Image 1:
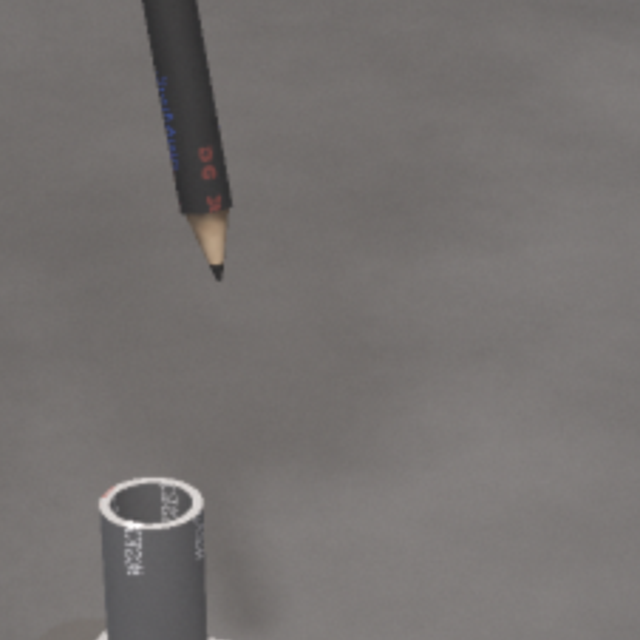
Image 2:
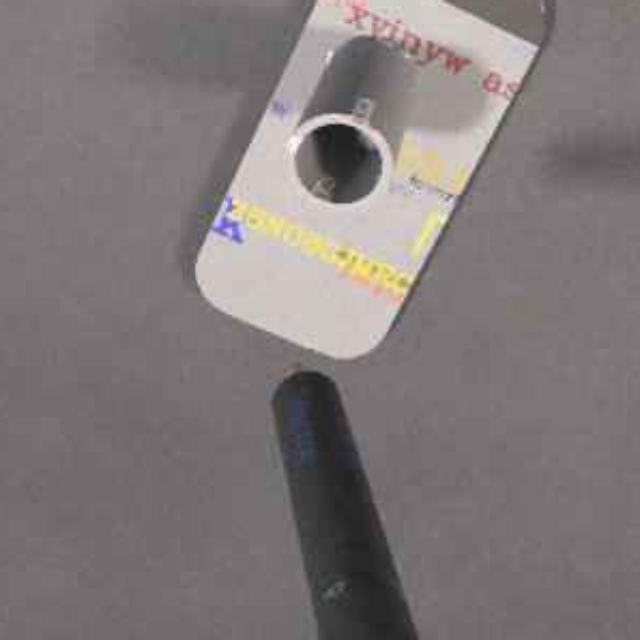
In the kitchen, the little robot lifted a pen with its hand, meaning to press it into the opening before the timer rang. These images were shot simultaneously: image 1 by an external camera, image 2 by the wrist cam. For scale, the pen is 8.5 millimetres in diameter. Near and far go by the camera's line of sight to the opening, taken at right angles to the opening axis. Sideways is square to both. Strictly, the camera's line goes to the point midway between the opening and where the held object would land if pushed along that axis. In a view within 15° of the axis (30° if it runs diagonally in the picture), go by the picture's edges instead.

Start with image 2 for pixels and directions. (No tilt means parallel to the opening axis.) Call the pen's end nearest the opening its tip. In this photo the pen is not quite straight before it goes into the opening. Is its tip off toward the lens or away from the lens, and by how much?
Away from the lens, 13°
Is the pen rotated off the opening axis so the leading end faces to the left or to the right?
left
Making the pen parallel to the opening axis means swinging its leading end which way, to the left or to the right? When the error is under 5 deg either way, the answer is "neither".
right
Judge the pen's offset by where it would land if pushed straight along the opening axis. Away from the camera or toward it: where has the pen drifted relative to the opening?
Away from it
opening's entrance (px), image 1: (151, 503)
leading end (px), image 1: (219, 280)
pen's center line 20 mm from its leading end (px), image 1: (197, 158)
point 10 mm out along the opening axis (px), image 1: (148, 450)
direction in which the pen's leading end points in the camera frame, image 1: [0.13, 0.94, 0.30]
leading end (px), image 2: (296, 366)
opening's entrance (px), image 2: (338, 164)
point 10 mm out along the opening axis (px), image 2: (328, 189)
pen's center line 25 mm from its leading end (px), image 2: (318, 449)
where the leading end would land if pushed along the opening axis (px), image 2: (341, 235)
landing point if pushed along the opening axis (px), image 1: (226, 499)
